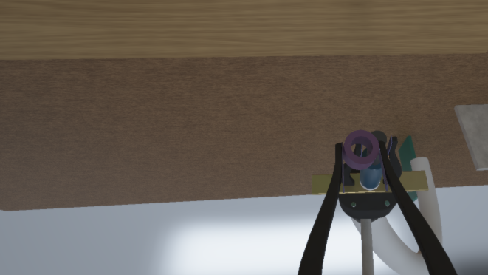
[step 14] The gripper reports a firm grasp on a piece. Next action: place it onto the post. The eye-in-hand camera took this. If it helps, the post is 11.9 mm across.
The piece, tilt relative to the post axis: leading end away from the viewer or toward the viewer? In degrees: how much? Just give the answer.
away, 1°
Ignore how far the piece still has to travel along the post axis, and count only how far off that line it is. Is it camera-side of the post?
Yes.
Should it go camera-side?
No.
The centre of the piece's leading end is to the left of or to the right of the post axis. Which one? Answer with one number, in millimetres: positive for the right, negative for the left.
-10.8
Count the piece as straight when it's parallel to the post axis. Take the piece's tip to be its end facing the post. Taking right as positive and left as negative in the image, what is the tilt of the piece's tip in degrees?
-7°
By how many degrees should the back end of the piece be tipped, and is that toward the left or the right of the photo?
7°, toward the left.
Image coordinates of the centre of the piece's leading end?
(358, 153)
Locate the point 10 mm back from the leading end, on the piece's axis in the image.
(360, 148)
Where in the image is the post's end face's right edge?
(386, 140)
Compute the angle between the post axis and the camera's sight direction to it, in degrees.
22°
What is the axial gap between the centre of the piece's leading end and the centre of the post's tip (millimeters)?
1.4 mm
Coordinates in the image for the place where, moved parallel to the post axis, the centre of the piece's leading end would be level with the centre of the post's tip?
(358, 154)
